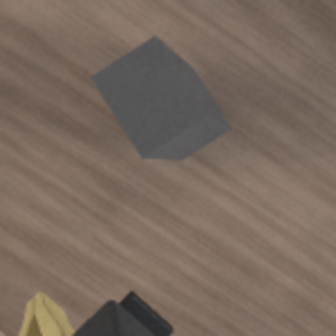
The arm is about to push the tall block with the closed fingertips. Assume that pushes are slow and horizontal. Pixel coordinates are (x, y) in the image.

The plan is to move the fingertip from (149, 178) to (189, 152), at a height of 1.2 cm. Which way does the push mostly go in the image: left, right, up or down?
right

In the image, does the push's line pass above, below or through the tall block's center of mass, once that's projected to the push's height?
Below it

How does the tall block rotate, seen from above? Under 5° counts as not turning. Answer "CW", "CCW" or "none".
CCW
